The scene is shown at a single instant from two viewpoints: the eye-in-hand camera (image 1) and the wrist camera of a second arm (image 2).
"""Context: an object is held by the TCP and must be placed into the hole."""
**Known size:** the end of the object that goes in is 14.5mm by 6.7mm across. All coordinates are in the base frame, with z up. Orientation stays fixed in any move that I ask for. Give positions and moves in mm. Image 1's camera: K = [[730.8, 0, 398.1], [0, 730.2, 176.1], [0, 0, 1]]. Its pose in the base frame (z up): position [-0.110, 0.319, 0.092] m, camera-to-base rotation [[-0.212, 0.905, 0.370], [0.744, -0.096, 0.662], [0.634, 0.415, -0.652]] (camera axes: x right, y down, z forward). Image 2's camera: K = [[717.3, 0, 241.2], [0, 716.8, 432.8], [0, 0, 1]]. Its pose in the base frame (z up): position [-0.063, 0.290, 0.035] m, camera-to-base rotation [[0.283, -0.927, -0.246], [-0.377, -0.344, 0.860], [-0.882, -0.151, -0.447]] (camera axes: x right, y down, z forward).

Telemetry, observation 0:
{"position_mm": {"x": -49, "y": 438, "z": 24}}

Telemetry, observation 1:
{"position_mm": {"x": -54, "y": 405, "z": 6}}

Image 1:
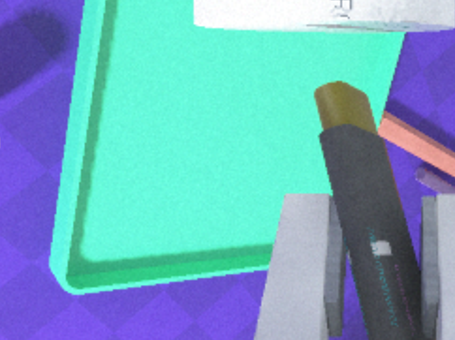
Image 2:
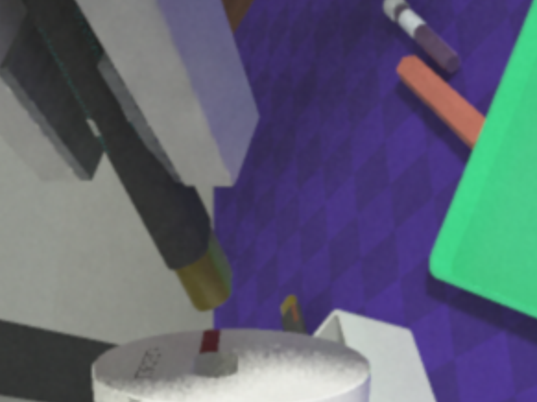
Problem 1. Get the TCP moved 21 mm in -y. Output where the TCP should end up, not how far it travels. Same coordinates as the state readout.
{"x": -54, "y": 384, "z": 6}

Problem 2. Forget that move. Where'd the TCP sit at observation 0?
{"x": -49, "y": 438, "z": 24}

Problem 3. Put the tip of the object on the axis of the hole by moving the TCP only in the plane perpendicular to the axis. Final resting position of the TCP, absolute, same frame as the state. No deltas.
{"x": -54, "y": 403, "z": 7}
